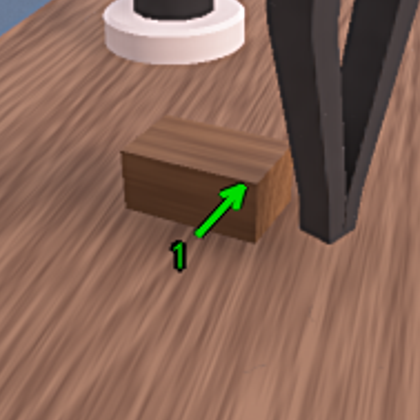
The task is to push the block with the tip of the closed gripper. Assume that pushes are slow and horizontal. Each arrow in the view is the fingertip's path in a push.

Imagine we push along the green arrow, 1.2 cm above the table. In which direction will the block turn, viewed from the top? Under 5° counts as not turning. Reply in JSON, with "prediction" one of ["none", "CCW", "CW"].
{"prediction": "CCW"}
